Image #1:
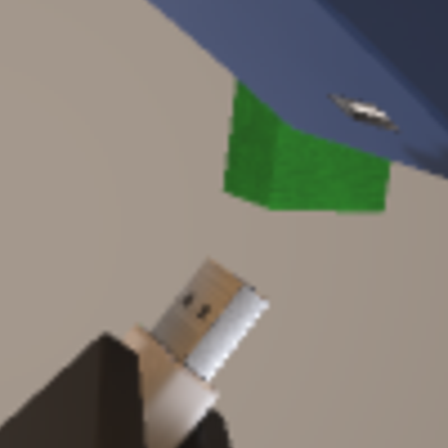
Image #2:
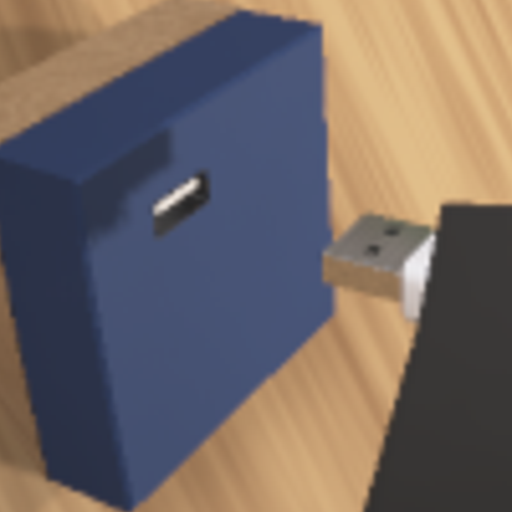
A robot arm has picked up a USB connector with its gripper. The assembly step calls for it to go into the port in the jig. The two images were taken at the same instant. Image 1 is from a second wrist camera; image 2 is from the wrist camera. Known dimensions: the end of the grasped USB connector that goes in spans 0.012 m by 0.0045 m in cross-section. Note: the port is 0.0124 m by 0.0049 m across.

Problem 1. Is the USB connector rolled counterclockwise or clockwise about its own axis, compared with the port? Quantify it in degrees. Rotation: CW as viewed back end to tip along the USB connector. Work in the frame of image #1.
0.0°
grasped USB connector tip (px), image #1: x=237, y=278
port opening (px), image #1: x=363, y=112
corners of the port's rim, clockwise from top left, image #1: x=327, y=94, x=375, y=106, x=401, y=131, x=352, y=118
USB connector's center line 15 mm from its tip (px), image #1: x=161, y=376
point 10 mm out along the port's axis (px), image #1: x=316, y=176
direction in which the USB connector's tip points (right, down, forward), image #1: [0.60, -0.79, -0.08]
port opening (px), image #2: x=181, y=203
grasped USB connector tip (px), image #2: x=344, y=246
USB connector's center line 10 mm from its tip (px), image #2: x=414, y=263
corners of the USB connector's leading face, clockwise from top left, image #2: x=319, y=252, x=366, y=210, x=367, y=240, x=321, y=283
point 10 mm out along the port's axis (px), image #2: x=241, y=219
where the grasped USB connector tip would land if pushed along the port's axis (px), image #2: x=182, y=202
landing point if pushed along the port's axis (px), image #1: x=362, y=112
